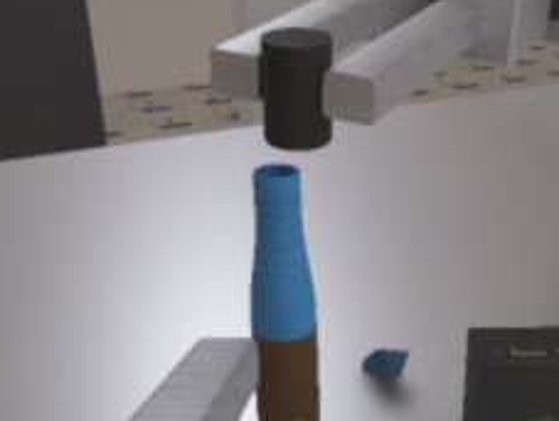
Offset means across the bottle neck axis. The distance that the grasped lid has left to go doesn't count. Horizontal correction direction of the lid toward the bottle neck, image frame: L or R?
L
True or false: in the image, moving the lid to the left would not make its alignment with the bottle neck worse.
True
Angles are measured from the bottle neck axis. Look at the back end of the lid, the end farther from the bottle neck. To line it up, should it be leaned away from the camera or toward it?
Away
